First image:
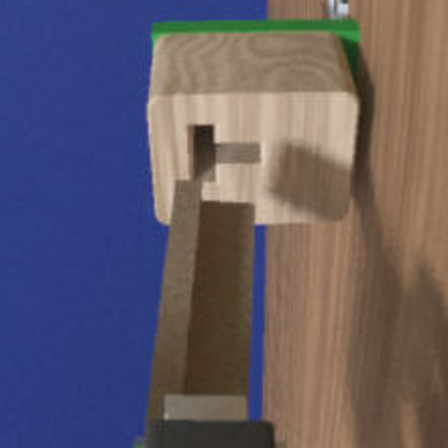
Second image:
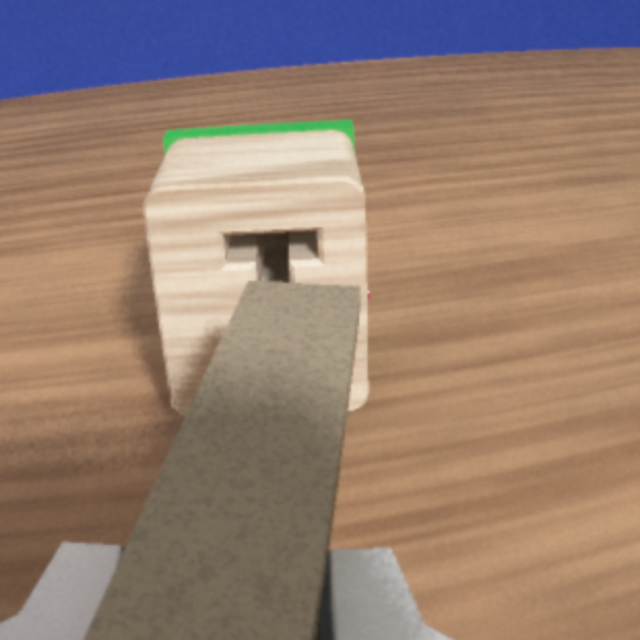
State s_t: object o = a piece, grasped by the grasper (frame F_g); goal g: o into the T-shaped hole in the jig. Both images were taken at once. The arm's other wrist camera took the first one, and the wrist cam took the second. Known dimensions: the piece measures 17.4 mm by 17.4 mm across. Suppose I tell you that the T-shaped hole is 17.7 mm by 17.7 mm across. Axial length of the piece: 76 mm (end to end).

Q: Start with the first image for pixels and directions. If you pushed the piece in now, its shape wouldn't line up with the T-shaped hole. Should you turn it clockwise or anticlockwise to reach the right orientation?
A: Turn it anticlockwise.

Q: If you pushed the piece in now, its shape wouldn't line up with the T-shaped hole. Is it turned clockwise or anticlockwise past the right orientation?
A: It's turned clockwise past it.

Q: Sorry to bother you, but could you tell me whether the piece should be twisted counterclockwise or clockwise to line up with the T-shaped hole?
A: Counterclockwise

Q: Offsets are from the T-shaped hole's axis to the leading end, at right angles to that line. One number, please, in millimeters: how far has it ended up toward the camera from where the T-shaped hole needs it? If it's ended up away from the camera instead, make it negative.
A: +5.5 mm

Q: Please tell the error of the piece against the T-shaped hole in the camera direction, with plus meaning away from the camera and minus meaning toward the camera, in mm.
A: -5.5 mm

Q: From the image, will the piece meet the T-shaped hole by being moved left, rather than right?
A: No

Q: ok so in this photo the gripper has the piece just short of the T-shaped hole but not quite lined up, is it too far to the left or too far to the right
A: too far to the left

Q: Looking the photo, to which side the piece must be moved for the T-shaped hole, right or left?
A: Right

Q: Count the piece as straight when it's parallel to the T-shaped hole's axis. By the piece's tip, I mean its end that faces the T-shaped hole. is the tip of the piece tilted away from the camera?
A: no

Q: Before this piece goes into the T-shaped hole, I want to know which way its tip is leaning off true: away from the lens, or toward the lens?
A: Toward the lens

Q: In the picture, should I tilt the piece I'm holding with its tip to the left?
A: Yes

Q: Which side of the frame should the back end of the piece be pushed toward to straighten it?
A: Right

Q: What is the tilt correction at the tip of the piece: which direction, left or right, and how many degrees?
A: Left, 4°
